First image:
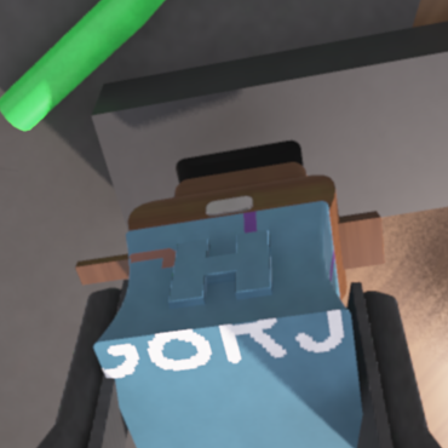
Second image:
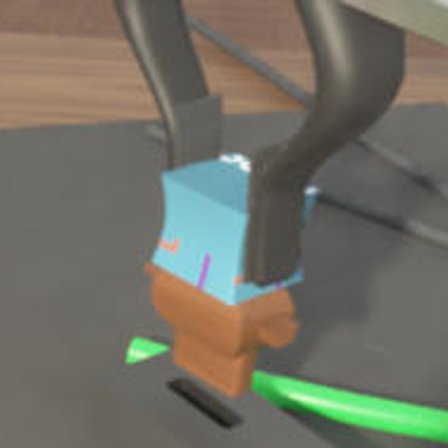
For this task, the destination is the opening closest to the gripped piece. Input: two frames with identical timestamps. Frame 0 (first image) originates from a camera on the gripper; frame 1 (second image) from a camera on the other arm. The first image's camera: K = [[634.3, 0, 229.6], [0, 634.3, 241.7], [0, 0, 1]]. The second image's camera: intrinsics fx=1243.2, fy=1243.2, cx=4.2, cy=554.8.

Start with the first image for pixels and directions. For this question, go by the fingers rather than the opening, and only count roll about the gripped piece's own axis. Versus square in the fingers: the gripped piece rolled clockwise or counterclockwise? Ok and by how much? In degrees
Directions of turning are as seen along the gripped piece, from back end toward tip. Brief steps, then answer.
Across its tip, its midline runs from (181, 196) to (303, 177)
Square in the fingers, that would run from (179, 186) to (303, 187)
So it's rolled about 11° counterclockwise
=> Counterclockwise, 11°
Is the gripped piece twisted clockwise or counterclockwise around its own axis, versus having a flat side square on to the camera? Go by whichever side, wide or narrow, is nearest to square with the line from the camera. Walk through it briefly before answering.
Across its tip, its midline runs from (181, 196) to (303, 177)
Square to the camera, that would run from (179, 186) to (303, 187)
So it's rolled about 11° counterclockwise
=> Counterclockwise
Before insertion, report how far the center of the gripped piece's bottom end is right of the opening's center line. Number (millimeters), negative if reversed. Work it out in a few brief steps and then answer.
Tip at (241, 187), opening at (239, 166)
Gap along the axis ≈ 6.9 mm
Pushed straight in, it lands at (239, 166)
Its miss has a component of 0.2 px right
Scale that way ≈ 6.16 px/mm
Offset = 0.2 / 6.16 = 0.0 mm
=> 0.0
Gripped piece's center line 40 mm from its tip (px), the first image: (239, 381)
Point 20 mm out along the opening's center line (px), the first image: (246, 233)
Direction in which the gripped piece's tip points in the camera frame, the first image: [0.02, -0.56, 0.83]
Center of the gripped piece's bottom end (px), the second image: (210, 375)
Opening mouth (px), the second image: (204, 402)
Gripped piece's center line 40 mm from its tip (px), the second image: (237, 197)
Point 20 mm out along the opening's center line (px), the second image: (220, 322)
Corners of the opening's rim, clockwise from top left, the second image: (162, 383), (184, 375), (247, 421), (225, 430)
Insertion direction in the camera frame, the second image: [-0.06, 0.75, 0.66]
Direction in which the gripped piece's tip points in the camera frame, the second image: [-0.03, 0.78, 0.63]
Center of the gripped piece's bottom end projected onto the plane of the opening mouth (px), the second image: (204, 402)
